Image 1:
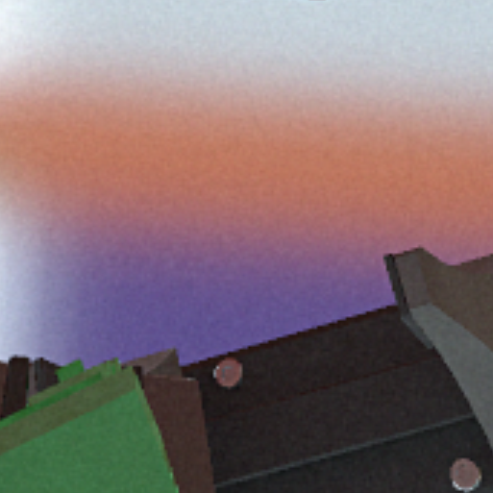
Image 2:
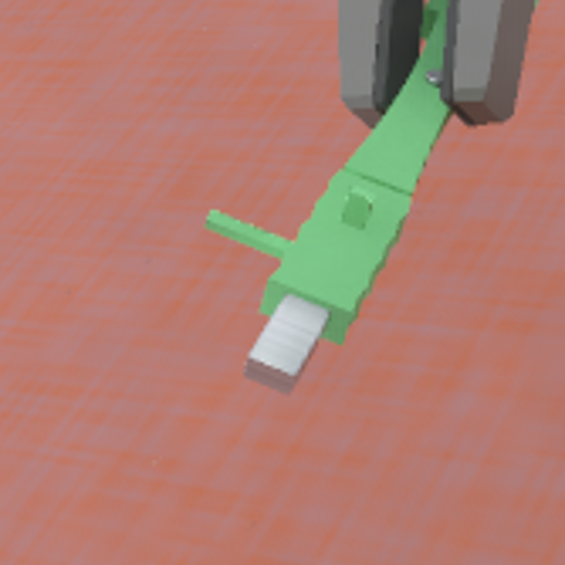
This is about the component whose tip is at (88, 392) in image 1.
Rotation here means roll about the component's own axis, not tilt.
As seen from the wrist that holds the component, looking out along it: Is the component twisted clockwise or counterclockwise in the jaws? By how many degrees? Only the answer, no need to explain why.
counterclockwise, 29°
